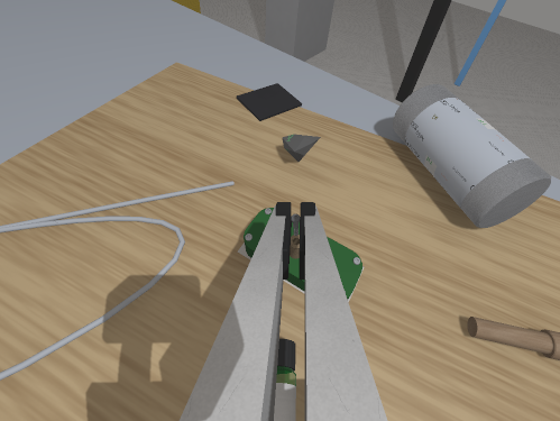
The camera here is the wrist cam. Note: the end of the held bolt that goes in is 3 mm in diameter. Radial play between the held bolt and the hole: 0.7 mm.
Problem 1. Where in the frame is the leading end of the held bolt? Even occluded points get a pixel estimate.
(296, 233)
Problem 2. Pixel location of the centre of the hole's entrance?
(296, 240)
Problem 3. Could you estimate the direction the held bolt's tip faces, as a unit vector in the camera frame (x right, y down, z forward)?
[-0.01, 0.53, 0.84]
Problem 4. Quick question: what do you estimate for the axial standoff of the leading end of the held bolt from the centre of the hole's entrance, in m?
0.0101 m
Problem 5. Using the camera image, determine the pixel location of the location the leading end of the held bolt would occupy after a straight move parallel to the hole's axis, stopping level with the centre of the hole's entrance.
(295, 240)
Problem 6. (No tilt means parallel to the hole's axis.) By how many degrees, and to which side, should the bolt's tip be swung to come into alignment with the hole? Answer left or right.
2 degrees, left
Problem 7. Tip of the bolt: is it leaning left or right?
Right.
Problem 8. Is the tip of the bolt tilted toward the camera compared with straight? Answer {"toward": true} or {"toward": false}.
{"toward": false}
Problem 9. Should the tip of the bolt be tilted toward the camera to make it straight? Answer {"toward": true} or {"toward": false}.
{"toward": true}
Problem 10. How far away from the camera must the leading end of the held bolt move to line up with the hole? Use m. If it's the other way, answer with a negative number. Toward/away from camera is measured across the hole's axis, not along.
0.0001
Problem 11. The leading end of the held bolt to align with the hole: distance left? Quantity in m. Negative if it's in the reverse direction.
-0.0008
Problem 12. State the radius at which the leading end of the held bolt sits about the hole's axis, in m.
0.0009 m
